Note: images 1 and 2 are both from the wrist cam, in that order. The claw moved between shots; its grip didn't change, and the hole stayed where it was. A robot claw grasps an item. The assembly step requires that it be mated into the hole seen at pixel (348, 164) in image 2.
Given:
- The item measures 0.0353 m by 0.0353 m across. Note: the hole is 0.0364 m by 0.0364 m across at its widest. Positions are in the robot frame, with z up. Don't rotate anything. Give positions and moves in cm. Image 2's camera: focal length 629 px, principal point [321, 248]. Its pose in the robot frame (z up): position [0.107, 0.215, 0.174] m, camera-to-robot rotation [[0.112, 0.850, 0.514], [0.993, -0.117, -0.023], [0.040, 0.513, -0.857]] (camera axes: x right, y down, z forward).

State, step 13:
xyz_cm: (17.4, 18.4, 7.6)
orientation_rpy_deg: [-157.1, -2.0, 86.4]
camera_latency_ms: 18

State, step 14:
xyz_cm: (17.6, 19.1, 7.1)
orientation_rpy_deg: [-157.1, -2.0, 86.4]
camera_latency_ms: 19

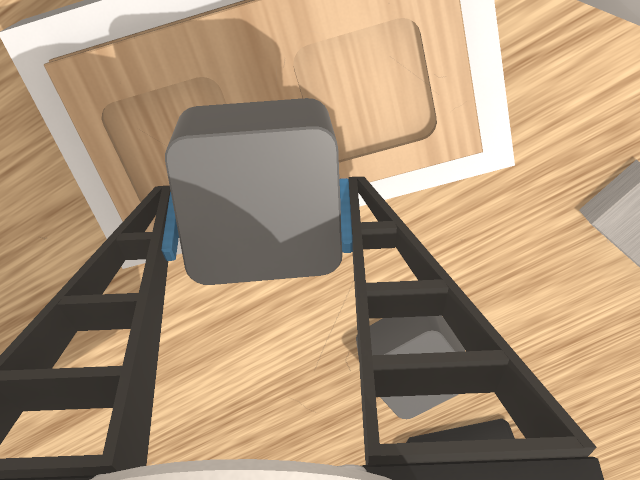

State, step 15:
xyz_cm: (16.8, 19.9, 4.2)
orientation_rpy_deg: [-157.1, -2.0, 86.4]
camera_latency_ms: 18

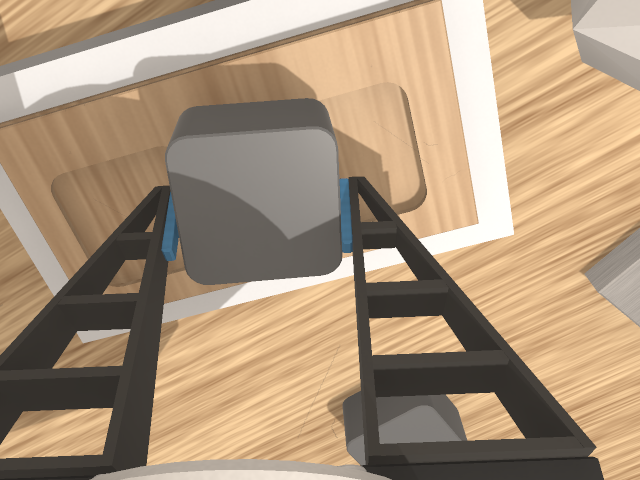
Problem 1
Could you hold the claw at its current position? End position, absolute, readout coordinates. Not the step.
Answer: (16.8, 19.9, 4.2)
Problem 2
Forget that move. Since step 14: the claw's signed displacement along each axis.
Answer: (-0.8, 0.8, -2.9)
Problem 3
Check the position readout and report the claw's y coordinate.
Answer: 19.9
